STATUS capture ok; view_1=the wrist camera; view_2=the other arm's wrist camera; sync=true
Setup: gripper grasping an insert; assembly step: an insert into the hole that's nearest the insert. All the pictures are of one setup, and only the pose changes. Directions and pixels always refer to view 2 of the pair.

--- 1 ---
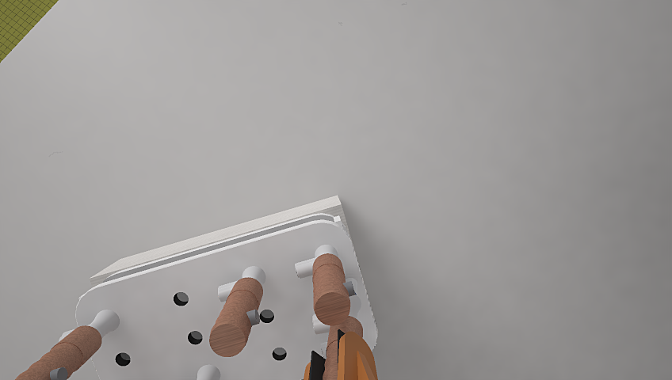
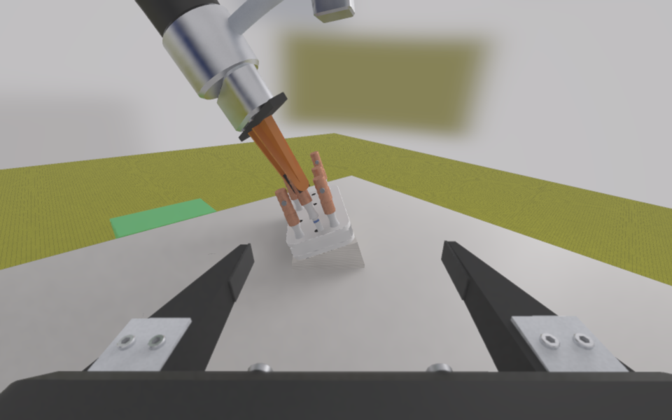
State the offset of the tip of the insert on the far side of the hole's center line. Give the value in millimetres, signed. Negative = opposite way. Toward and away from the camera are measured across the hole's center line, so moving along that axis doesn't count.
-7.6
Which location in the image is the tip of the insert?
(321, 230)

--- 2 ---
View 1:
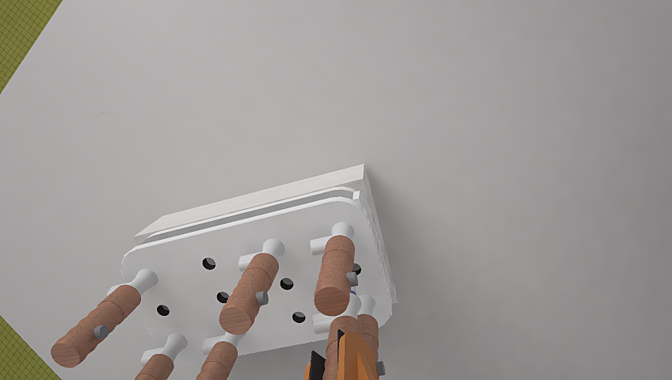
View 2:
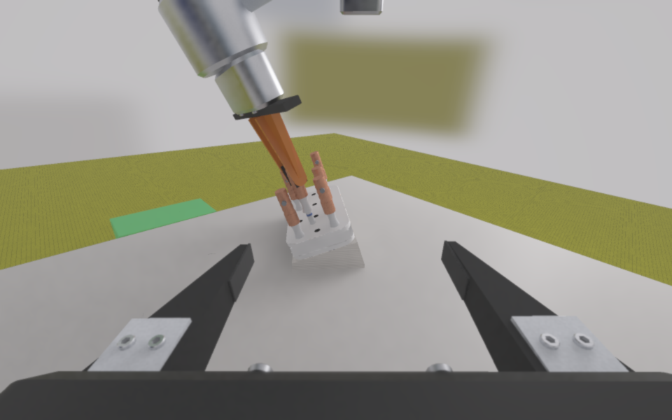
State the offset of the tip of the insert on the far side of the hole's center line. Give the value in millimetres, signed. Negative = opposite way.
2.0
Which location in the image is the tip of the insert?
(312, 223)

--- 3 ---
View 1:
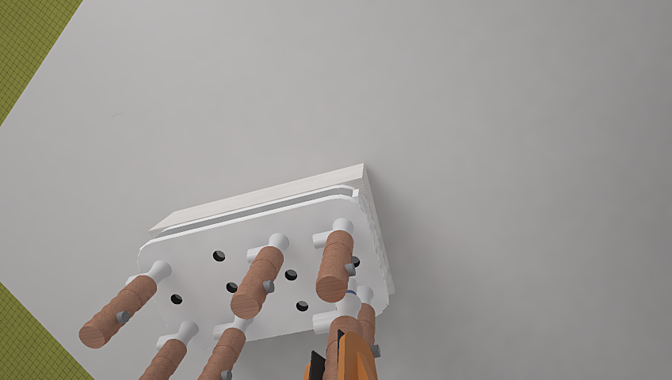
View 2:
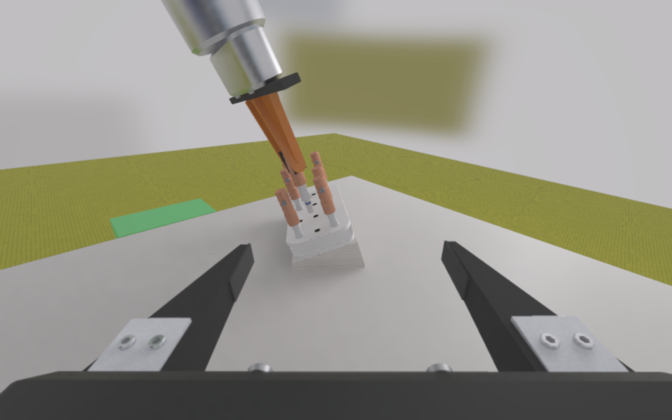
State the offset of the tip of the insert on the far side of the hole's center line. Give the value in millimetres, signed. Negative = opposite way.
-0.5
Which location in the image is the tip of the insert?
(311, 212)
